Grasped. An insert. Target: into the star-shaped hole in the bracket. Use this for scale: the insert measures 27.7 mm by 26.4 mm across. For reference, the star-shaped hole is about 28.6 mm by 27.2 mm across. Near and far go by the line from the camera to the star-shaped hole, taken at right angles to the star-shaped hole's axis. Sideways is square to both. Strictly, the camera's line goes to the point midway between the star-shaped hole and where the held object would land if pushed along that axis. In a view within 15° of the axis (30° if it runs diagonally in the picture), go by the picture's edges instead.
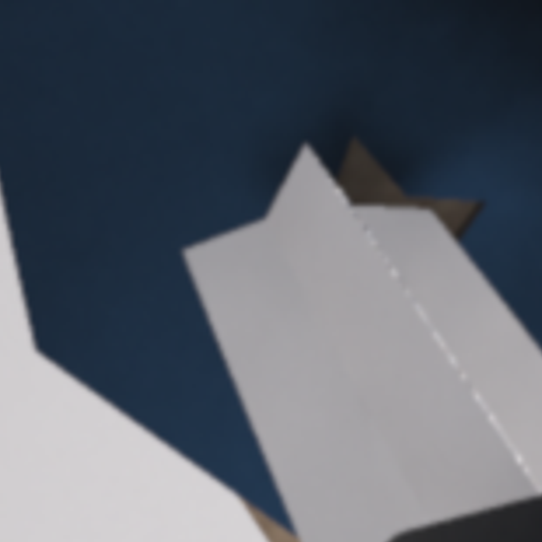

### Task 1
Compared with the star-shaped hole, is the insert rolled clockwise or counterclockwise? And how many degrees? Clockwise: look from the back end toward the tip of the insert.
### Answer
clockwise, 9°
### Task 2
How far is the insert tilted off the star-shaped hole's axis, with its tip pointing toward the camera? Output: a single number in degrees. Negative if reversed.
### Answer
+1
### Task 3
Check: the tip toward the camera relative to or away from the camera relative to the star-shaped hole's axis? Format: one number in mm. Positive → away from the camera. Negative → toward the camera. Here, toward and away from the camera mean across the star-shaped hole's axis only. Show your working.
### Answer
Tip at (307, 259), star-shaped hole at (375, 254)
Gap along the axis ≈ 12.9 mm
Pushed straight in, it lands at (322, 223)
Its miss has a component of 13.2 px toward the camera
Scale that way ≈ 7.76 px/mm
Offset = 13.2 / 7.76 = 1.7 mm
Final answer: -1.7
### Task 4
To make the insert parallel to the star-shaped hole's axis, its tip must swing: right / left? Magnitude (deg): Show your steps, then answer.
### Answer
Tip at (307, 259)
30 mm back along its center line: (391, 407)
If it were straight, that would be at (261, 374)
The difference has a component of 134.9 px right
At about 10.97 px/mm, that's 134.9 / 10.97 = 12.3 mm
Its back end leans asin(12.3 / 30) = 24° that way, so its tip points left
Final answer: right, 24°
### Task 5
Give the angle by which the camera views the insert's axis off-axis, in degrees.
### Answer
32°
